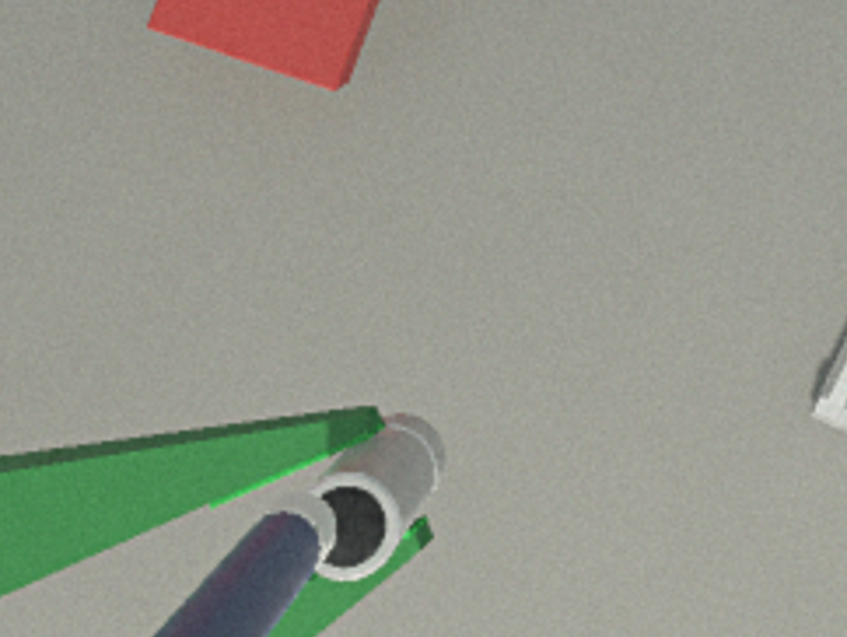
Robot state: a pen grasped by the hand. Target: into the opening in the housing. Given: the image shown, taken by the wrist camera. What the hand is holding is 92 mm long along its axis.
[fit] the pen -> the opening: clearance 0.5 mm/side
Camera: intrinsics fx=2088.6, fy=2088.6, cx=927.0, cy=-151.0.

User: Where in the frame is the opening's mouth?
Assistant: (345, 526)
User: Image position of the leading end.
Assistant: (300, 527)
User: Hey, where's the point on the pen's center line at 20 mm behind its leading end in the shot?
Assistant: (257, 581)
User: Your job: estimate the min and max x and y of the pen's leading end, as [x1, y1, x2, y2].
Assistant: [273, 500, 328, 554]
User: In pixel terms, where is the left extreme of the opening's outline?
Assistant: (304, 527)
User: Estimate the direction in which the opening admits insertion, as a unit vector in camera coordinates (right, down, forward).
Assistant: [-0.09, 0.09, 0.99]
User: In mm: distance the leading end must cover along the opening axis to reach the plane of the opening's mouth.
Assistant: 10.2 mm
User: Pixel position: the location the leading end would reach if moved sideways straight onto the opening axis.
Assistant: (326, 550)
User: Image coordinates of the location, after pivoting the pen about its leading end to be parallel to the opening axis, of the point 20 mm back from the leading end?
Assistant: (254, 579)
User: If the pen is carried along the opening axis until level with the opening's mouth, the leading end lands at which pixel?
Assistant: (321, 504)
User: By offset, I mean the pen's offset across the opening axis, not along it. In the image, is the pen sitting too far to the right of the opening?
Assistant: No
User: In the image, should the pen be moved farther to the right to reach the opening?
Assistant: Yes
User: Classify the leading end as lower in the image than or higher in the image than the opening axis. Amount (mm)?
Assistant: 2.3 mm higher
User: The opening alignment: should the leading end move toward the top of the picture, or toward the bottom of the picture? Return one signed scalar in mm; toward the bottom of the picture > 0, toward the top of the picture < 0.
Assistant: +2.3
